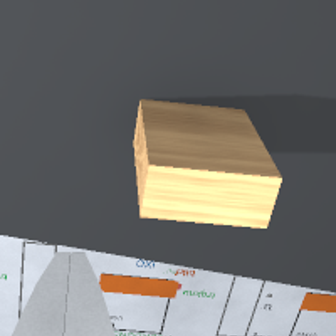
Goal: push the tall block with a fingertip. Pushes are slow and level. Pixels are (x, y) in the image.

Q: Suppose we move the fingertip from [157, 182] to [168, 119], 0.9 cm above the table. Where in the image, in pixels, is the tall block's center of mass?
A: [197, 157]

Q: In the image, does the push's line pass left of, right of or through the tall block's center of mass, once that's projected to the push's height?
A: Left of it

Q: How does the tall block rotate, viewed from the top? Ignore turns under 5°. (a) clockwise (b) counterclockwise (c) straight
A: a
